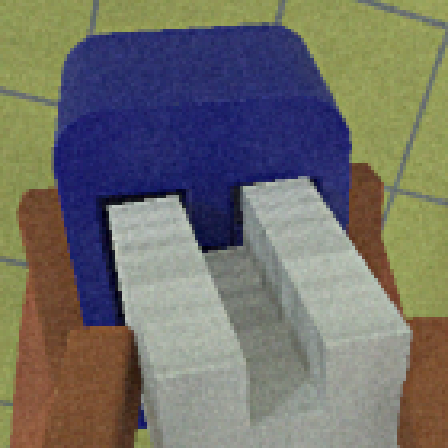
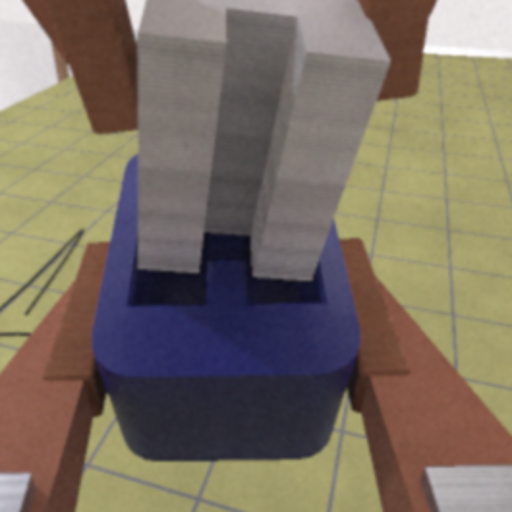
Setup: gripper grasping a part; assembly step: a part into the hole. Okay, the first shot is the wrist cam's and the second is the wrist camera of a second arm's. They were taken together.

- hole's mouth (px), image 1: (215, 282)
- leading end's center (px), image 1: (215, 276)
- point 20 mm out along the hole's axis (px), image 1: (231, 371)
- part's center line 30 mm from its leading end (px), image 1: (275, 419)
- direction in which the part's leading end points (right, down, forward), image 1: [-0.28, -0.62, 0.74]
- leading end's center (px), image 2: (225, 216)
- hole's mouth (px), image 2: (225, 235)
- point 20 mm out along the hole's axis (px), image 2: (224, 132)
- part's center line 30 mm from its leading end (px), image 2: (253, 39)
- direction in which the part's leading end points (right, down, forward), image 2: [-0.12, 0.69, 0.72]
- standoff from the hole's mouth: 2.2 mm
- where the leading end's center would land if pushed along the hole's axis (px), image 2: (225, 225)
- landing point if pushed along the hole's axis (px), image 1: (214, 268)

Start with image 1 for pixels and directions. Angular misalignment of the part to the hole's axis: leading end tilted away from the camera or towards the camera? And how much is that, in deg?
towards, 0.7°

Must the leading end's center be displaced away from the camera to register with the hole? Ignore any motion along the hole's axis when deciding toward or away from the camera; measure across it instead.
yes

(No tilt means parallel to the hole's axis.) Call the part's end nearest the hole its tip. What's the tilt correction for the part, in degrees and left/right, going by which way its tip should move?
7.3° right

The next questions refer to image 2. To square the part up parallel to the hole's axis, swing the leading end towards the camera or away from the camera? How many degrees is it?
towards, 0.1°

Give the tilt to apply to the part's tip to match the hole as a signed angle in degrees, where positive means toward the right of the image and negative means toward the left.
+7.4°

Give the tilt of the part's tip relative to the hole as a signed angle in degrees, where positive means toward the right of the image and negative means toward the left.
-7.4°

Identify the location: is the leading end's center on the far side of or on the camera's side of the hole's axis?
far side

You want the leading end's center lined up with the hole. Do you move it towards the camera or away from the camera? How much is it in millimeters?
towards, 2.3 mm
